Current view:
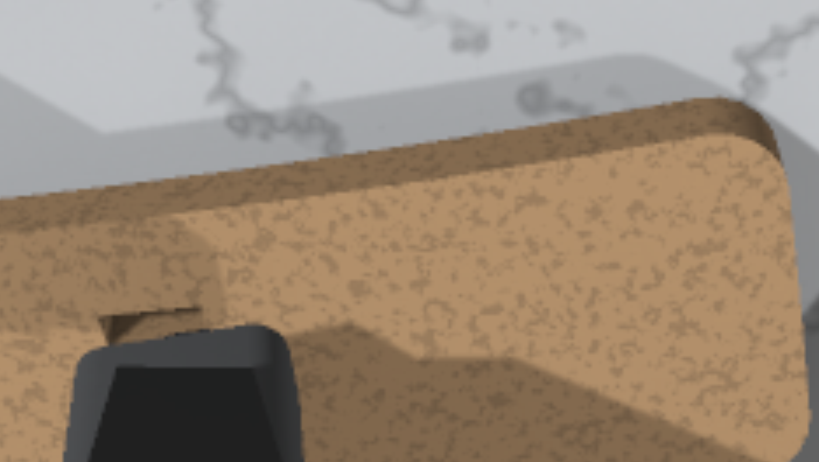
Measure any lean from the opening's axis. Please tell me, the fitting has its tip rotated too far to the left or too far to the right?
Too far to the left.

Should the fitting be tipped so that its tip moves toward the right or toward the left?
Its tip should move toward the right.

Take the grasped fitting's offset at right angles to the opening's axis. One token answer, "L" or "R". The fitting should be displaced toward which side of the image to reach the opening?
L

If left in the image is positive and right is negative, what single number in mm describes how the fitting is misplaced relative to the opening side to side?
-3 mm

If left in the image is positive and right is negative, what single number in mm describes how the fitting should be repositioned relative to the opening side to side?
+3 mm

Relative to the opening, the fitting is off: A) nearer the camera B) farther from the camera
A

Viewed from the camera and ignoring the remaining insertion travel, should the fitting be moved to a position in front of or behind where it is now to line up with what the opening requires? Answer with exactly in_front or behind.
behind

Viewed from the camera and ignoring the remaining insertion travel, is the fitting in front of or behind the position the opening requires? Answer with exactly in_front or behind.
in_front
